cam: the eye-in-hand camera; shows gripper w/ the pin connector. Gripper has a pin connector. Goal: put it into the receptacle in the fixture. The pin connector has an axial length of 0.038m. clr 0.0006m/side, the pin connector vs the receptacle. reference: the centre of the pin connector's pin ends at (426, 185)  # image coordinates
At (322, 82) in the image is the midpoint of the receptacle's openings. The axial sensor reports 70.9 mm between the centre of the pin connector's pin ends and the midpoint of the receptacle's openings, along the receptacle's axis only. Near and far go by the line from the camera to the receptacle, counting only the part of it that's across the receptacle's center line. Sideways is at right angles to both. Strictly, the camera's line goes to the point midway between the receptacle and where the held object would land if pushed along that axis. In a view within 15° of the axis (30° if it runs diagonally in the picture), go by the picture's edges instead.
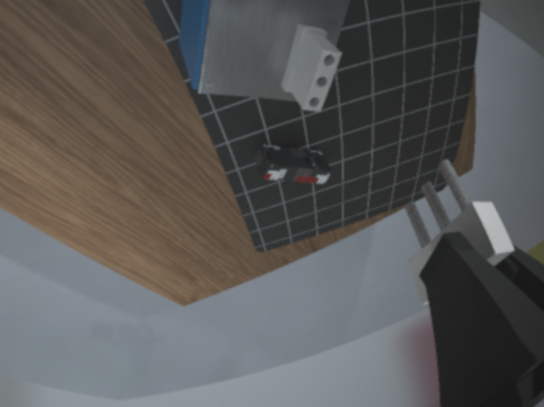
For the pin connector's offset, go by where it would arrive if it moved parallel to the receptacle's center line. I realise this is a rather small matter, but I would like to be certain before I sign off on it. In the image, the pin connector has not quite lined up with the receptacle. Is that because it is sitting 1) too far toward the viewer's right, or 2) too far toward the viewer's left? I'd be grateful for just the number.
1
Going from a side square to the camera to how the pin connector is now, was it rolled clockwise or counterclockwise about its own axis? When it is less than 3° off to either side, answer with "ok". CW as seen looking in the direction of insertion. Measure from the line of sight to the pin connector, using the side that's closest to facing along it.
counterclockwise
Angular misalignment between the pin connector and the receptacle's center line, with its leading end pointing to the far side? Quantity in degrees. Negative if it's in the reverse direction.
-3
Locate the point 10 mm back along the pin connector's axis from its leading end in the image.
(437, 208)
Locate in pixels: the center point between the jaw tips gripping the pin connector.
(459, 251)
